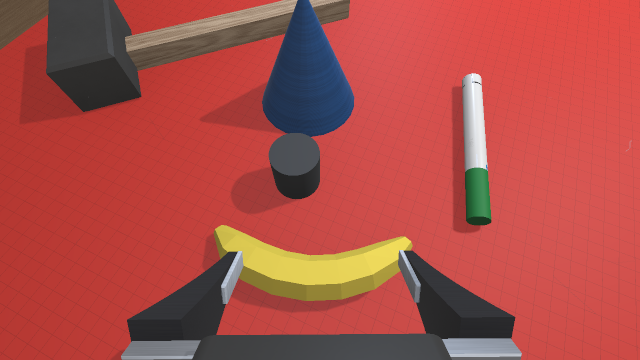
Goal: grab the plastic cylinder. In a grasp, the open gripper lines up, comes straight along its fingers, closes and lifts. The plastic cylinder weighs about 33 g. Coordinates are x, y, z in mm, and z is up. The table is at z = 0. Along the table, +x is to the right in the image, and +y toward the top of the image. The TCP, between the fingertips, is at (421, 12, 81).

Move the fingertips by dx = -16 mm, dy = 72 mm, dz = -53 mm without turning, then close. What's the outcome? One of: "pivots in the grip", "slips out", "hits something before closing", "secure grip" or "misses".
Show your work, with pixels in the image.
Open fingertips: (247, 176) and (346, 175)
Their height above the table: 29 mm
Way in: clear.
The fingers overlap it by 8 mm from their tips.
They meet a corner or a slope.
That's too steep for friction to hold.
Answer: slips out

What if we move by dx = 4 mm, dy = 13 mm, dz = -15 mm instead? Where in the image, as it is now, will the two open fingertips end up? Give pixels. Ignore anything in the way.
(259, 241) and (396, 240)

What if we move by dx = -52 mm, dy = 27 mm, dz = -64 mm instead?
(189, 244) and (293, 244)

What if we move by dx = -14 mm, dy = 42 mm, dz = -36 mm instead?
(240, 205) and (354, 204)

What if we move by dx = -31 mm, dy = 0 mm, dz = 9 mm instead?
(164, 252) and (327, 251)

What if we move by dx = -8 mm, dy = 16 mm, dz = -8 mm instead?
(234, 230) and (375, 229)

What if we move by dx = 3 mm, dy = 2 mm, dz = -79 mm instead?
(273, 287) and (377, 286)
